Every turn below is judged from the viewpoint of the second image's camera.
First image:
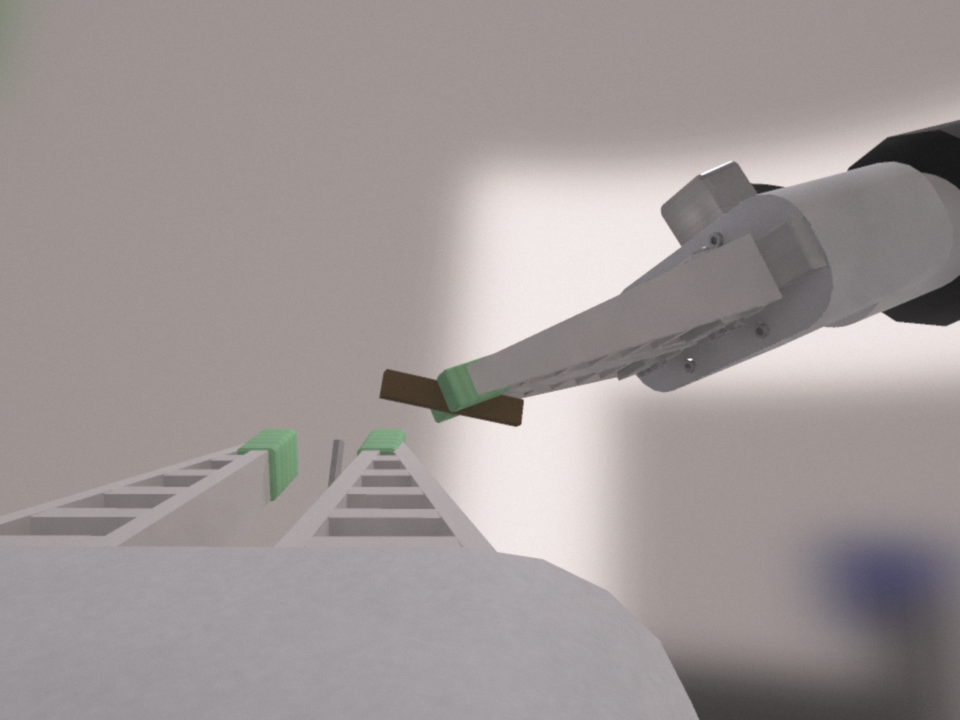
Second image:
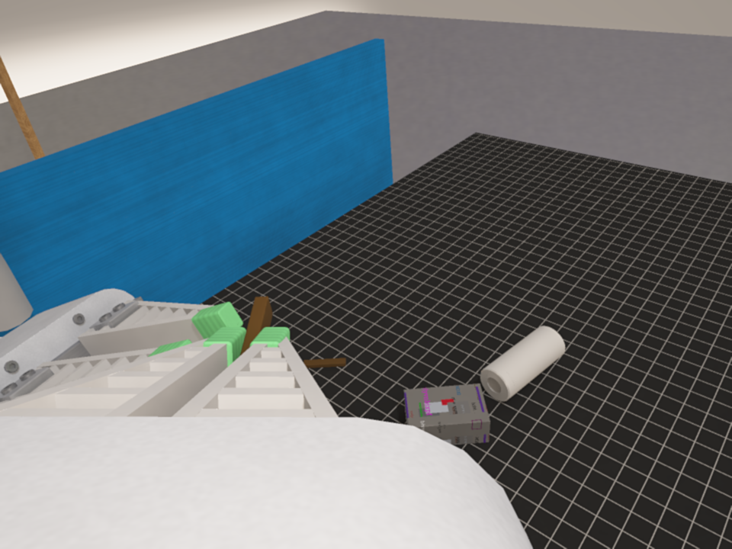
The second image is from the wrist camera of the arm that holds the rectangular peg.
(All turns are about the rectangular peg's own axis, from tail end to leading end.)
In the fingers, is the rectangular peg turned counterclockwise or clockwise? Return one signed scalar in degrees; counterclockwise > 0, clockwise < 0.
4

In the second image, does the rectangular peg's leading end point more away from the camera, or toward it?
Away
